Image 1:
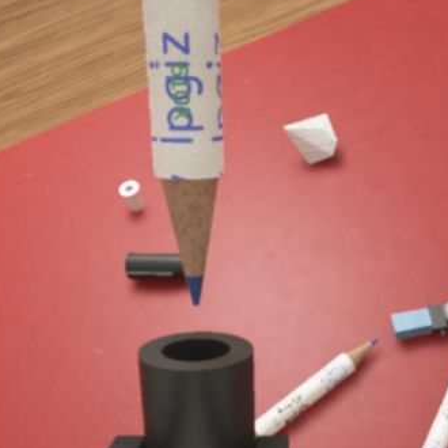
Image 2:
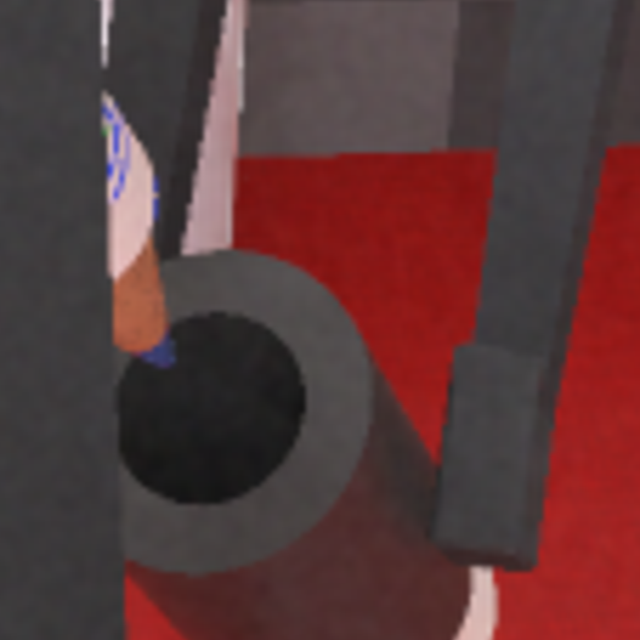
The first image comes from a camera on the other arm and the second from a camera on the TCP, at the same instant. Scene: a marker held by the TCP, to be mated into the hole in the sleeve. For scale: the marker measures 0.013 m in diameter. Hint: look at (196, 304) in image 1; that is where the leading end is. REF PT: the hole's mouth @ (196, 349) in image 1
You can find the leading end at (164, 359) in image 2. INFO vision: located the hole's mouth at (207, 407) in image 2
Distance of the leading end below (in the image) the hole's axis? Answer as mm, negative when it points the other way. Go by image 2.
0

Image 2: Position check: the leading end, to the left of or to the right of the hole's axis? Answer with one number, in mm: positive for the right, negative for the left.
-1

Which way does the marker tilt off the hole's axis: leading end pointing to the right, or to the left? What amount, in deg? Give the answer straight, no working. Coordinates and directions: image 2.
0°
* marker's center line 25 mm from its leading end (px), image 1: (189, 176)
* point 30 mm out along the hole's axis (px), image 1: (188, 200)
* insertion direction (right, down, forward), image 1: [0.00, 0.93, 0.38]
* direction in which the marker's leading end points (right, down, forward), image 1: [0.00, 0.93, 0.38]
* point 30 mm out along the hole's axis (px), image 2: (84, 237)
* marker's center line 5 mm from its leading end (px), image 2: (144, 332)
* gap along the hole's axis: 9 mm
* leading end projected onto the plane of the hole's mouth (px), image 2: (200, 408)
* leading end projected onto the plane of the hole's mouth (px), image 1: (198, 349)

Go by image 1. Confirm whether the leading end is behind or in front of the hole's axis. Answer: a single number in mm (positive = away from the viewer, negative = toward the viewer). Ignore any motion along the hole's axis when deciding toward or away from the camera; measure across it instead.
0

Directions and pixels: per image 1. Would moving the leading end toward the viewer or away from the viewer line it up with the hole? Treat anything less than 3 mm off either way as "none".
none
